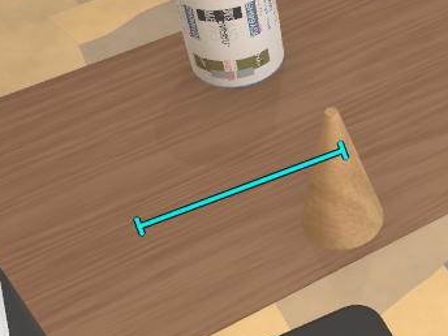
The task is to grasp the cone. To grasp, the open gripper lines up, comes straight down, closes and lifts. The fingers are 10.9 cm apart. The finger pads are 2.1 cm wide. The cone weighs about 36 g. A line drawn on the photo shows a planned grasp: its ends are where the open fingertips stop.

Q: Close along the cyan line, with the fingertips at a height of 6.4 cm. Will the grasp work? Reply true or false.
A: false
